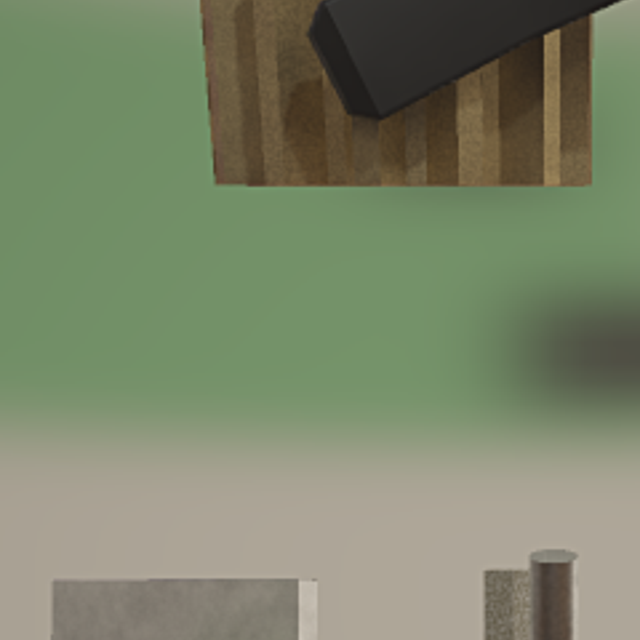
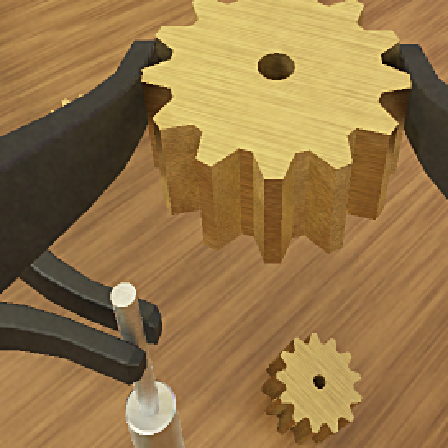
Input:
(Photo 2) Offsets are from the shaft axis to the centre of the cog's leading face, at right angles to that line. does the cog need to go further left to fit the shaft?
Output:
yes
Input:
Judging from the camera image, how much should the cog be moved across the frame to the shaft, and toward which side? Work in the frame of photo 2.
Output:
31 mm toward the left
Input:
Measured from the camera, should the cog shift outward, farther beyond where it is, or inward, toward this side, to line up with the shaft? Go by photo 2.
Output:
Inward
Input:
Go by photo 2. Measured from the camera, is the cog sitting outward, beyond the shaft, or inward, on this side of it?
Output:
Outward
